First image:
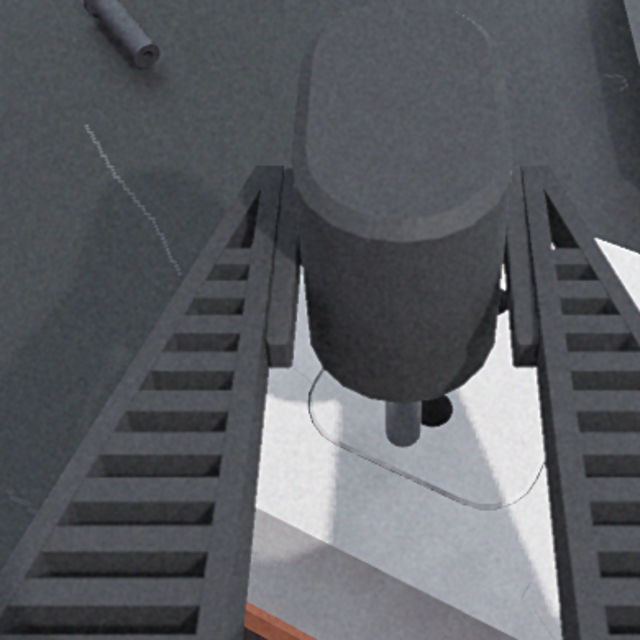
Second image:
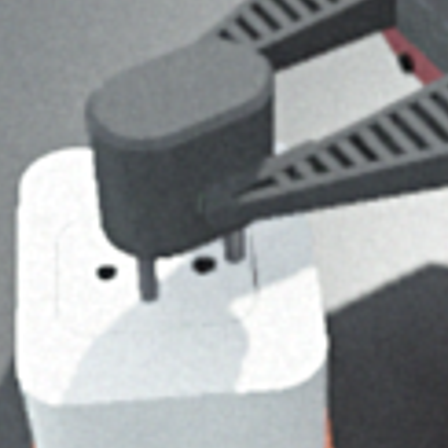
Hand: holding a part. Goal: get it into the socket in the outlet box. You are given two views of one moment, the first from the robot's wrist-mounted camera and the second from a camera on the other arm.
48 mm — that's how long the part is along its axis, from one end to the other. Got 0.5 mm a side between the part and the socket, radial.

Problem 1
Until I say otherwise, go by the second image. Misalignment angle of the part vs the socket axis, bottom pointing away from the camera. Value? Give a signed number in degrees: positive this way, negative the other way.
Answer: -1
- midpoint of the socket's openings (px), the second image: [155, 268]
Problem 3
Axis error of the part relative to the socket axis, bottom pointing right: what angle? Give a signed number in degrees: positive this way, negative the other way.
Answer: -1
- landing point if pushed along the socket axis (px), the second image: [193, 286]
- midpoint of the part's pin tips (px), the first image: [403, 366]
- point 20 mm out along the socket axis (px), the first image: [467, 256]
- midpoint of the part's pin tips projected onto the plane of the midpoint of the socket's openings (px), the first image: [403, 378]
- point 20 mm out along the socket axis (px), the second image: [147, 197]
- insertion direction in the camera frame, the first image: [0.01, 0.75, 0.66]
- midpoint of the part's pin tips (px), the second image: [192, 277]
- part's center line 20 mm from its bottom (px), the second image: [187, 203]
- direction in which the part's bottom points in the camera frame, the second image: [-0.01, 0.64, 0.77]
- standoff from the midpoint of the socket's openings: 3 mm
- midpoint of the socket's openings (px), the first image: [463, 352]
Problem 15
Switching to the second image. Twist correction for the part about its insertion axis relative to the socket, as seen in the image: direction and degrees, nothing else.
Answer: clockwise 27°
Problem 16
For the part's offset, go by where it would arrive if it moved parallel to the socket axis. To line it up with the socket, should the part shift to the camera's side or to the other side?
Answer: the other side
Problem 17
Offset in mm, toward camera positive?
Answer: 6 mm
